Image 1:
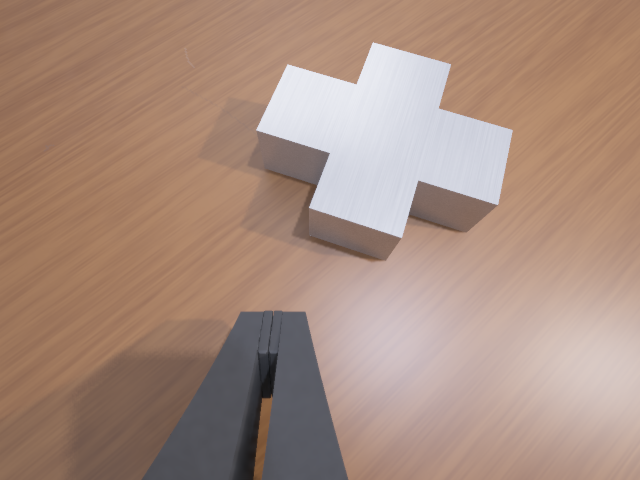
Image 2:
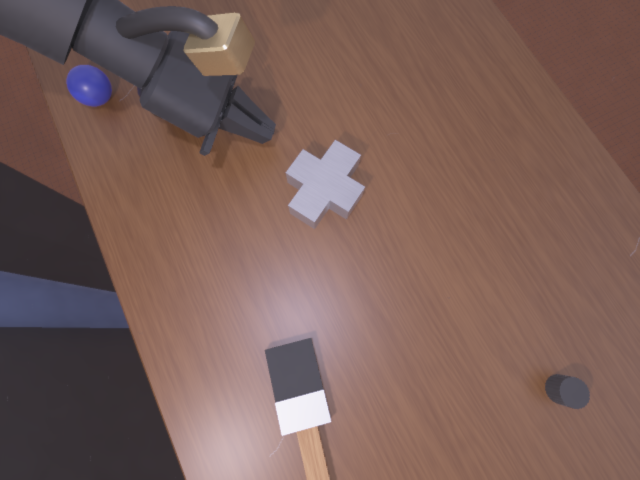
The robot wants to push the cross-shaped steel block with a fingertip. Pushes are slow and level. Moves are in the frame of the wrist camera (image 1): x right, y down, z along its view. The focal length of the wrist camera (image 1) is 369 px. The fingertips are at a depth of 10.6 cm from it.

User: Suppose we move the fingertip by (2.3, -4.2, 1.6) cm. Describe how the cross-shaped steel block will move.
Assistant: It slides along with almost no turn.

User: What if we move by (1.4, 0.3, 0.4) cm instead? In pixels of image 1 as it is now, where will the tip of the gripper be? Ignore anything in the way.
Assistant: (323, 338)

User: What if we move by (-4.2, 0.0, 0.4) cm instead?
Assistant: (137, 329)

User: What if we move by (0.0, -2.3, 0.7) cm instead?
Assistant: (277, 252)

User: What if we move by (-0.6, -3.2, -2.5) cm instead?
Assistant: (232, 216)
